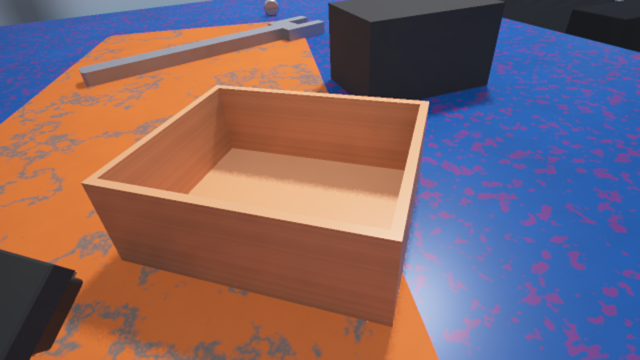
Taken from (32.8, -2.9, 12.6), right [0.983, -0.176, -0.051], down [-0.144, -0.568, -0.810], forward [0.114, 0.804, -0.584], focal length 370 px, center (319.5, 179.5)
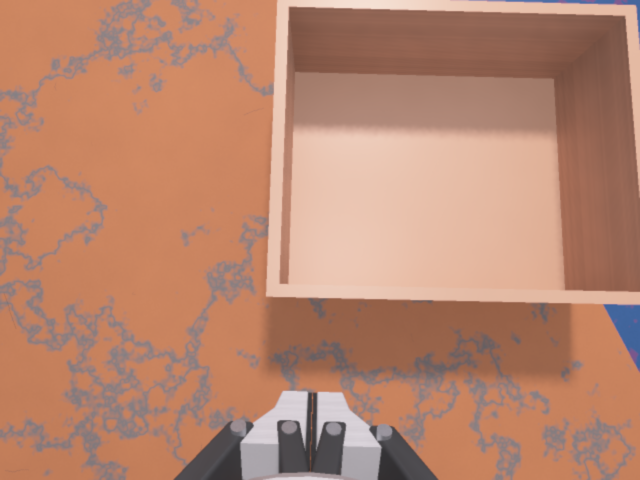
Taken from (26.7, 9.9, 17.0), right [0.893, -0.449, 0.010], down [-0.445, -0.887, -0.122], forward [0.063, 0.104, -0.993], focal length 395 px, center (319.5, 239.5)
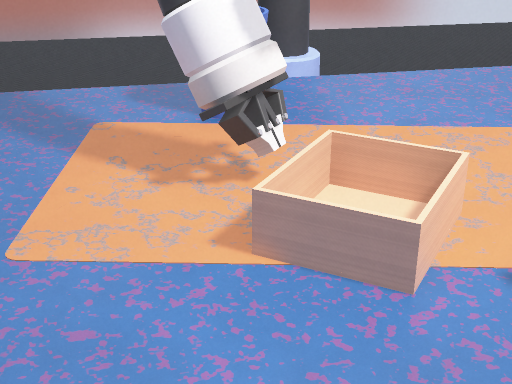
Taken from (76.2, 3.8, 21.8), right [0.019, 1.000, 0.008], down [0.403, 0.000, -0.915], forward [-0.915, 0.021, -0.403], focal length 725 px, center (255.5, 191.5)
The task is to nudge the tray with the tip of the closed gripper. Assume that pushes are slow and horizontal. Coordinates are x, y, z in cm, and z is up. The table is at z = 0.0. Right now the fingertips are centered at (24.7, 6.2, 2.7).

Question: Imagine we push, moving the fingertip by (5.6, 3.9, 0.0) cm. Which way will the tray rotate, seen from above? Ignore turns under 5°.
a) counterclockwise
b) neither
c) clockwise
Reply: b

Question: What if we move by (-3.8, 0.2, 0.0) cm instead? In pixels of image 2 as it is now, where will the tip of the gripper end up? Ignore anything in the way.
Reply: (211, 455)
